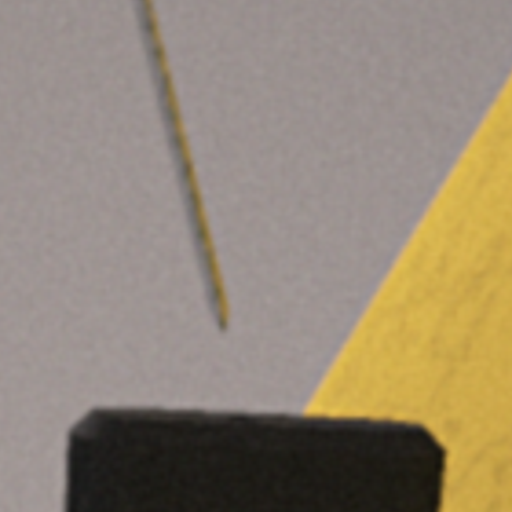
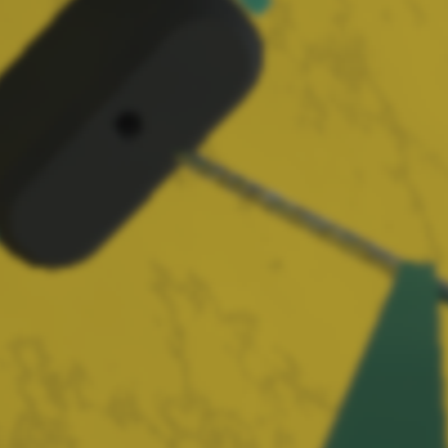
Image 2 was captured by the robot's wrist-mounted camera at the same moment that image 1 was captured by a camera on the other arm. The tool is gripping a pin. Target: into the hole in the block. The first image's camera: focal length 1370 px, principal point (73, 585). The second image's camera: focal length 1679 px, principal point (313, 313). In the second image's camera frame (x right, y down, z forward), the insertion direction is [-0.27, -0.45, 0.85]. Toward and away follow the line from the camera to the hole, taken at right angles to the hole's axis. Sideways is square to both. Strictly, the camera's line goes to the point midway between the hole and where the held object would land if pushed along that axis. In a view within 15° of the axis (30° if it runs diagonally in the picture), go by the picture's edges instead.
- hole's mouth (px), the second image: (127, 125)
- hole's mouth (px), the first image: (246, 419)
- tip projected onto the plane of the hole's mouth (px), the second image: (159, 124)
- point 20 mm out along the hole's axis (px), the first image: (261, 215)
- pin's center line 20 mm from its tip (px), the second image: (284, 208)
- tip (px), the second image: (174, 151)
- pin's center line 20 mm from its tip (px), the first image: (178, 145)
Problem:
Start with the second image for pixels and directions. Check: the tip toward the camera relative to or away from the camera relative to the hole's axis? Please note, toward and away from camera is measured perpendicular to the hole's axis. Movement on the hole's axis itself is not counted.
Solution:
away
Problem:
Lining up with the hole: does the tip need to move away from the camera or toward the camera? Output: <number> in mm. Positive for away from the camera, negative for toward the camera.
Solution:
-1.7
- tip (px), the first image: (225, 335)
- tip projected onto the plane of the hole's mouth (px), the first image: (220, 415)
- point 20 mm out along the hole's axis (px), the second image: (162, 195)
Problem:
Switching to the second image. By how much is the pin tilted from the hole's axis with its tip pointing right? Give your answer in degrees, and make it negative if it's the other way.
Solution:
-20
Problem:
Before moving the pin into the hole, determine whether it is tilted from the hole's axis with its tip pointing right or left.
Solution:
left
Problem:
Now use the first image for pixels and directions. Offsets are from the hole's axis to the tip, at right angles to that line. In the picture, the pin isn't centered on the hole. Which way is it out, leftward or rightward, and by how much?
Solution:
Leftward, 2.7 mm
